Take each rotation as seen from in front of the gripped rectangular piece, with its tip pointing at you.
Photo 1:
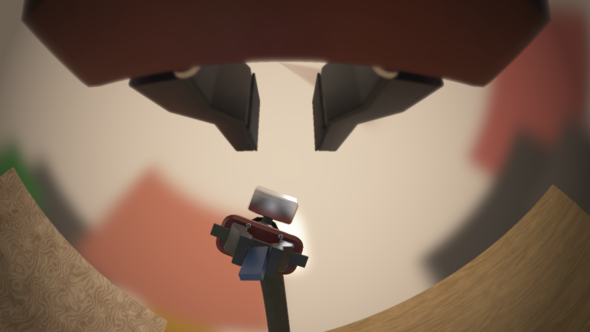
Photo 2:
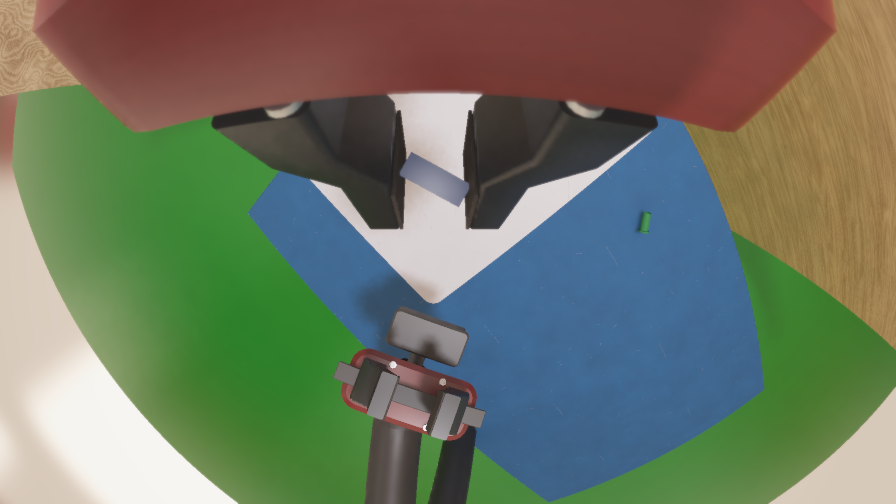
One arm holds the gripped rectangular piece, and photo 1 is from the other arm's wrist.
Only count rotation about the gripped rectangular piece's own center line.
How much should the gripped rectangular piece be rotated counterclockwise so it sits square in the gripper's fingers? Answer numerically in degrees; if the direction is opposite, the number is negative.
-28.9

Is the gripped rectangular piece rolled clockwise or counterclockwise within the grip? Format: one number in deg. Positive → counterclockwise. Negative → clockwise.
28.9
